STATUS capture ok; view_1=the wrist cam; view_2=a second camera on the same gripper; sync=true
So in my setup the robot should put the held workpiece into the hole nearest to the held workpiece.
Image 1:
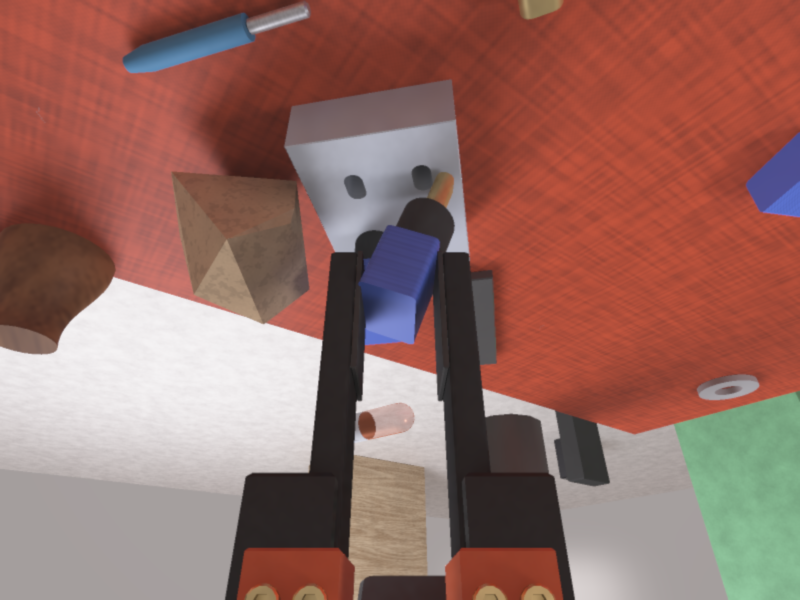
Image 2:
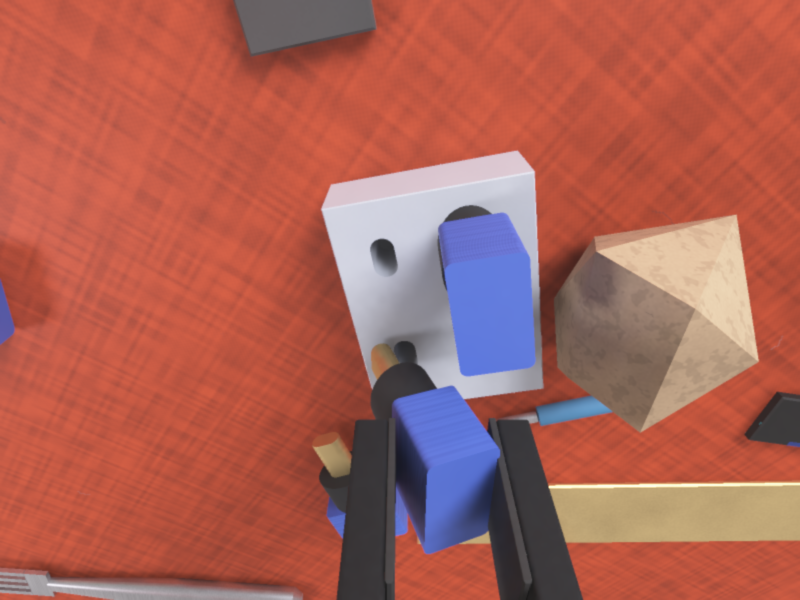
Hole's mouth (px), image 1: [422, 178]
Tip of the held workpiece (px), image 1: [445, 183]
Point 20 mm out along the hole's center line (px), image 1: [424, 224]
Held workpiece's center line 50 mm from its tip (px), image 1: [390, 308]
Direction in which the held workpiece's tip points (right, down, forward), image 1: [0.34, -0.81, 0.48]
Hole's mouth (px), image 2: [406, 356]
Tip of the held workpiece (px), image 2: [380, 358]
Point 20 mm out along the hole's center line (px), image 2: [406, 403]
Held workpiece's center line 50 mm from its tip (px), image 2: [456, 495]
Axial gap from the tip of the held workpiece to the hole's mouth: 1.9 mm
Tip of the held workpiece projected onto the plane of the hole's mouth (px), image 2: [380, 354]
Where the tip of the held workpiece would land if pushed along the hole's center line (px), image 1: [444, 179]

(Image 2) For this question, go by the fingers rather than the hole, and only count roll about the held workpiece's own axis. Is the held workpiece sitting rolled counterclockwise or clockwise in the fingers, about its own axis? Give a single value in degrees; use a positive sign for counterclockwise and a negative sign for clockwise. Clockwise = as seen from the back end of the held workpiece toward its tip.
0

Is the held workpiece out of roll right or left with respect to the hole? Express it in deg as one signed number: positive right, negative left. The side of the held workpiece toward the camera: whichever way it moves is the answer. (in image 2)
10

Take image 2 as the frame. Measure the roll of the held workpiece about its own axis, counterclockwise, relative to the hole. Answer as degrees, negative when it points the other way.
-10

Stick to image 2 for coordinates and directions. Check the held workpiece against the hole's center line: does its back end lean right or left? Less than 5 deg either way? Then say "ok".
Right

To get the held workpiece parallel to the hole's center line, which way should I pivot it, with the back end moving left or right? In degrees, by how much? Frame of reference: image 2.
Left, 20 deg
